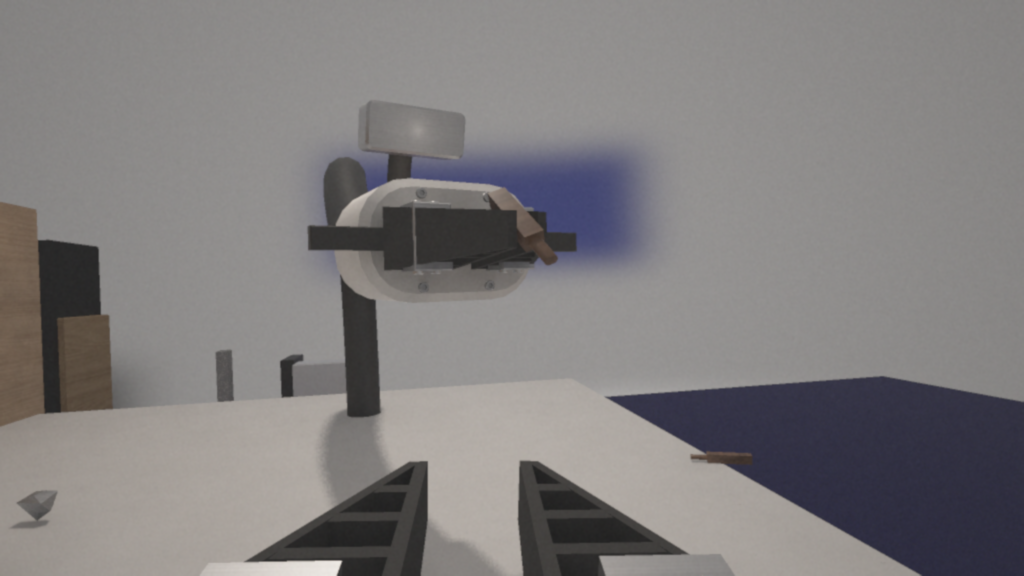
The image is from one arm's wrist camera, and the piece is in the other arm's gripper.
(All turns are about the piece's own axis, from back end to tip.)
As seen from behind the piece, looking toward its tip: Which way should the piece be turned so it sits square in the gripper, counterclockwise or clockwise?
counterclockwise
